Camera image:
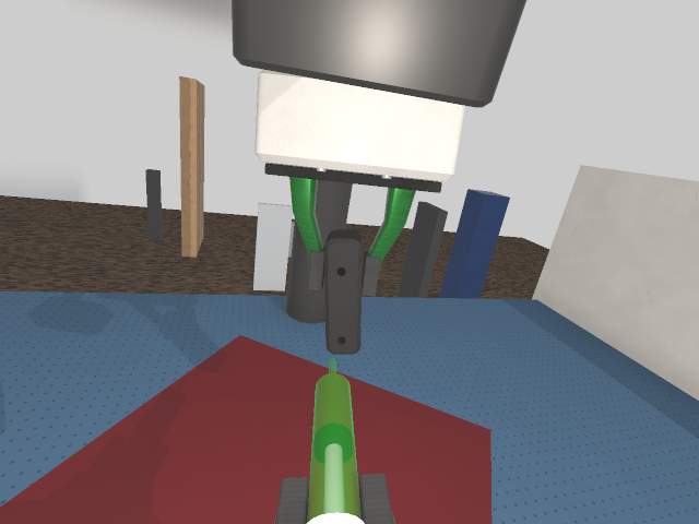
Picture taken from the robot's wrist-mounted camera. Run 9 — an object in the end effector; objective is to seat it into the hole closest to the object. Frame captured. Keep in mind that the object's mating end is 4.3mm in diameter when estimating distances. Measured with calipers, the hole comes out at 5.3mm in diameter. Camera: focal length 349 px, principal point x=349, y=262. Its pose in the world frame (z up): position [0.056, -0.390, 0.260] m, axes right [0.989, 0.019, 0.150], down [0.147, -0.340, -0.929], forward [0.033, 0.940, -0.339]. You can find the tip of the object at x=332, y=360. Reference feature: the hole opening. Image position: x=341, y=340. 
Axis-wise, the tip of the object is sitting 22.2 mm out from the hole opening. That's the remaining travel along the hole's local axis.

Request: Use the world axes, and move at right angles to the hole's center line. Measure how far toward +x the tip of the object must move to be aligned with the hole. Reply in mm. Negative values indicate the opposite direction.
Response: 4
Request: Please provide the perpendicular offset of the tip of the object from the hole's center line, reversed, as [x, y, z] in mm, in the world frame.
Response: [4.2, 0.0, 0.7]
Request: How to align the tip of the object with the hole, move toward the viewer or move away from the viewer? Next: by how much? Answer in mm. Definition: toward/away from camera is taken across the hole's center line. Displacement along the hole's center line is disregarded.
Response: 0 mm
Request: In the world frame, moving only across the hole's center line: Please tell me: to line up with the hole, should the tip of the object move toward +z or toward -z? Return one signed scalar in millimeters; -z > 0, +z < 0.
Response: -1
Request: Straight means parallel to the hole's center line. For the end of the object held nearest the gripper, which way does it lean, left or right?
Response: right
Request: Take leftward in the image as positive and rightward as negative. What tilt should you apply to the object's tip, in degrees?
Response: -4°
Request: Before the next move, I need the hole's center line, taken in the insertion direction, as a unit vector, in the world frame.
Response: [0.00, 1.00, -0.06]
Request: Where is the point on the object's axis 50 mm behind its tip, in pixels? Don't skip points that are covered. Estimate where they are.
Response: x=333, y=430
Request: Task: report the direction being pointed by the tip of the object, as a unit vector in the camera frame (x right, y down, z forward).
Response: [-0.05, -0.30, 0.95]
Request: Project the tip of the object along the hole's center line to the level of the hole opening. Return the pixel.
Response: x=334, y=340
